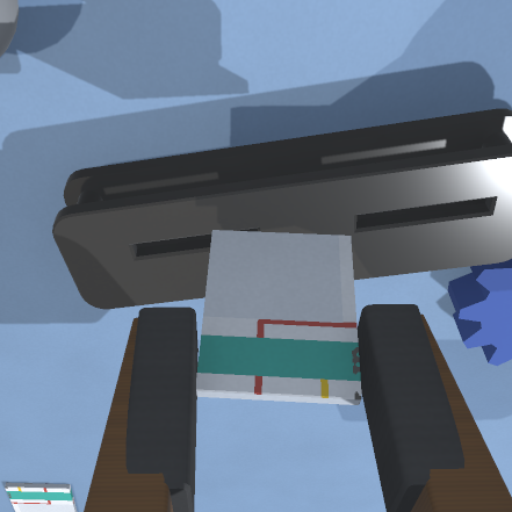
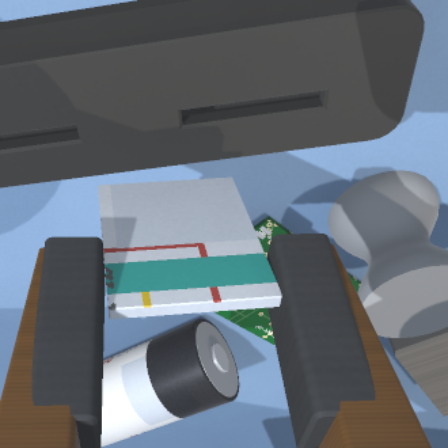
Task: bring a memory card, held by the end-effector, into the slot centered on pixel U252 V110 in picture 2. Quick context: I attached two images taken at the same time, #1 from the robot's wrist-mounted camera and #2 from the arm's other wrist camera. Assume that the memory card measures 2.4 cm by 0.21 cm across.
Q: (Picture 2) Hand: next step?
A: Swing the memory card's back end 6° to the left and 8° further from the camera, pivoting on its leading end. Roll it 8° anticlockwise, as seen from its back end. Shift the memory card 17.2 mm to the right and 5.4 mm nearer to the camera. Then slide it straight in.
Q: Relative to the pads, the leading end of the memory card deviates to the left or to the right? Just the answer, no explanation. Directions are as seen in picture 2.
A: Left
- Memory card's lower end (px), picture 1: [280, 236]
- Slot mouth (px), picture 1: [195, 244]
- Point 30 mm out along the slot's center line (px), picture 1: [190, 359]
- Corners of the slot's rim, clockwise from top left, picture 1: [131, 246], [257, 229], [259, 242], [135, 258]
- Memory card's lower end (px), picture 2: [165, 185]
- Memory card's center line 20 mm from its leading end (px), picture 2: [182, 254]
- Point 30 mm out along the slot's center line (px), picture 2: [282, 229]
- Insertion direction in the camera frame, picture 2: [-0.02, -0.77, 0.64]
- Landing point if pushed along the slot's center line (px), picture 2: [162, 152]
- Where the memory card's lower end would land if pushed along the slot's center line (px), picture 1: [277, 204]
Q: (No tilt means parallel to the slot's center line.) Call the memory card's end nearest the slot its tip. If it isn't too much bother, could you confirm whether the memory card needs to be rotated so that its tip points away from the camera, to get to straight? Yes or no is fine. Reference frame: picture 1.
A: Yes
